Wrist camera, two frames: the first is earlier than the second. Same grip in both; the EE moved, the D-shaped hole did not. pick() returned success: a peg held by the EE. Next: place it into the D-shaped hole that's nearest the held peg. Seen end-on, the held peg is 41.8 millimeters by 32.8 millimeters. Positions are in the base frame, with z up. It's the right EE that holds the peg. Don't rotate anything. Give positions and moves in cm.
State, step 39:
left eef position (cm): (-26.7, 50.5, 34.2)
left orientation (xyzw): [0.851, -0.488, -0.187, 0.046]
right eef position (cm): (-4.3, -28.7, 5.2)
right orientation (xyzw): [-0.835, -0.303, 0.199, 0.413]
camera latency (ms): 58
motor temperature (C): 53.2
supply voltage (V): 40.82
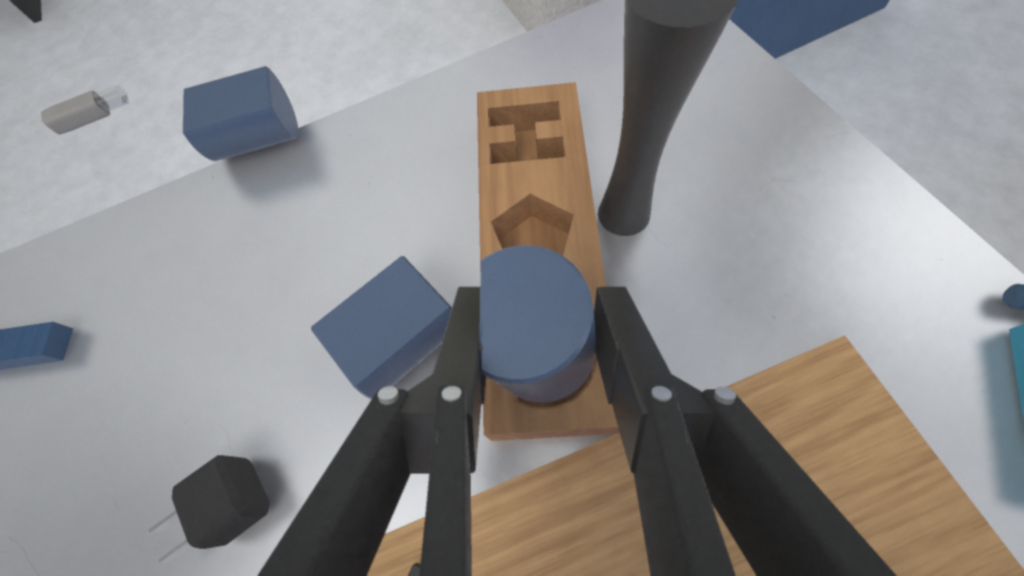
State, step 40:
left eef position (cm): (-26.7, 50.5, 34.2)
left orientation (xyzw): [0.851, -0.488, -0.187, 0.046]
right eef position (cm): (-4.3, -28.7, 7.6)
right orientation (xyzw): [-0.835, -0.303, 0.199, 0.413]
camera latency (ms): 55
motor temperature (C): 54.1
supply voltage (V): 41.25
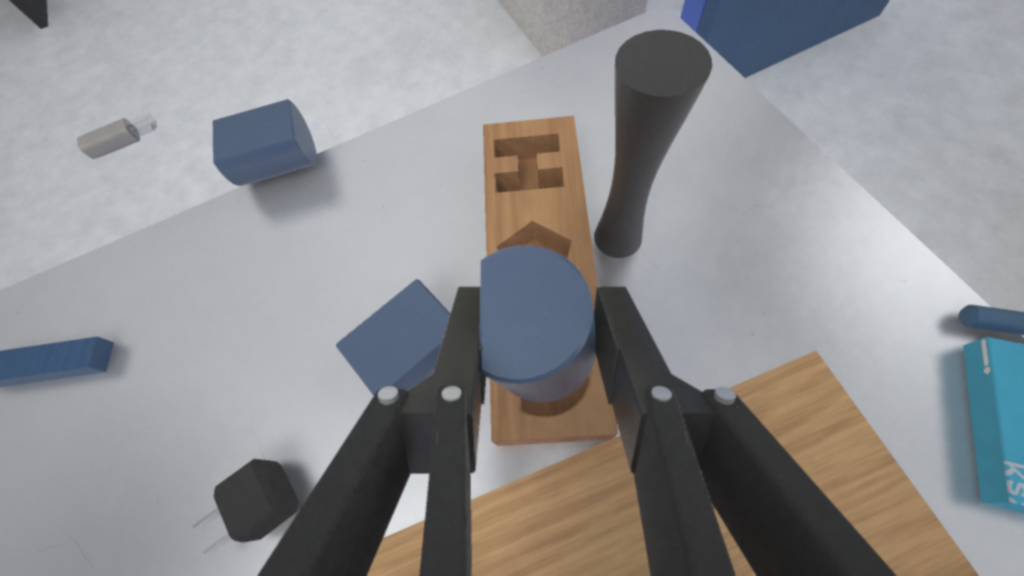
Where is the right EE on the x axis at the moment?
-4.3 cm
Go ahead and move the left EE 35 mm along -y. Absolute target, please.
(-26.7, 47.0, 34.2)
